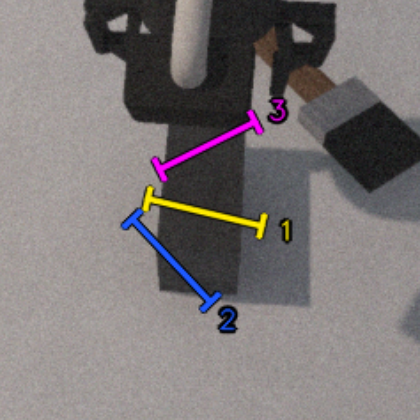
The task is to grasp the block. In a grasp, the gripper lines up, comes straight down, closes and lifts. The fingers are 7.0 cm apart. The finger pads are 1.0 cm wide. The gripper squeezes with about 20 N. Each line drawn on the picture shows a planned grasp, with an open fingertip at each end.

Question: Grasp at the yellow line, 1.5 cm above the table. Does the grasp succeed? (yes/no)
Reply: yes
